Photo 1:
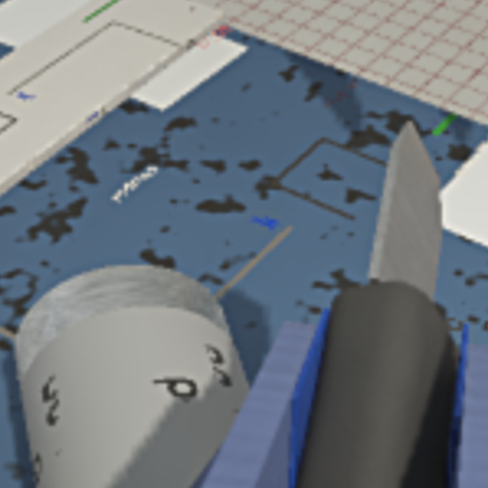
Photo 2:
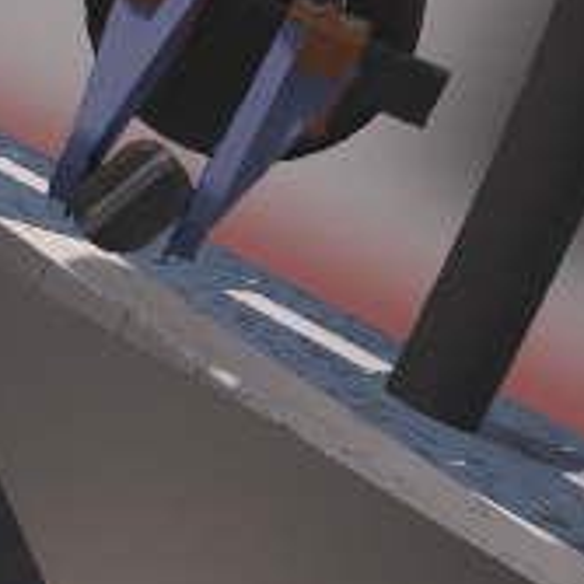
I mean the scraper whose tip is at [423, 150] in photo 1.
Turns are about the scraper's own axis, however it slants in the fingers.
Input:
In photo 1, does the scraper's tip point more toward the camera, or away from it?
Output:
away
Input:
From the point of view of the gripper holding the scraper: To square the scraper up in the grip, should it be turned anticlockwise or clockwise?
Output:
clockwise
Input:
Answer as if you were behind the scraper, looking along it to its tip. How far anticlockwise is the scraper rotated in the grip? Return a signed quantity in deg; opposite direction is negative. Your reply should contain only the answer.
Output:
25
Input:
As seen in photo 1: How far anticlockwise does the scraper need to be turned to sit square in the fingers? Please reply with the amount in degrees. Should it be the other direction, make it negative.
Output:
-25
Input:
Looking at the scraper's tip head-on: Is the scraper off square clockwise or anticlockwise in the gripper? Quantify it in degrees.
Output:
25° clockwise
